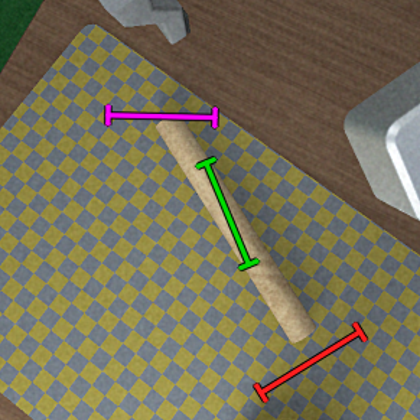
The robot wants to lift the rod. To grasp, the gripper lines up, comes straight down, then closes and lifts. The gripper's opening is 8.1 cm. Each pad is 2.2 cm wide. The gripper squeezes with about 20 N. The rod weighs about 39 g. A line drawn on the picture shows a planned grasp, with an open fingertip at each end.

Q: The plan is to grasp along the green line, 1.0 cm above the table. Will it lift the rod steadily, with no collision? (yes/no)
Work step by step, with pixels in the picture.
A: Open fingertips: (206, 162) and (248, 264)
Way in: a finger hits the rod at (195, 164).
Answer: no
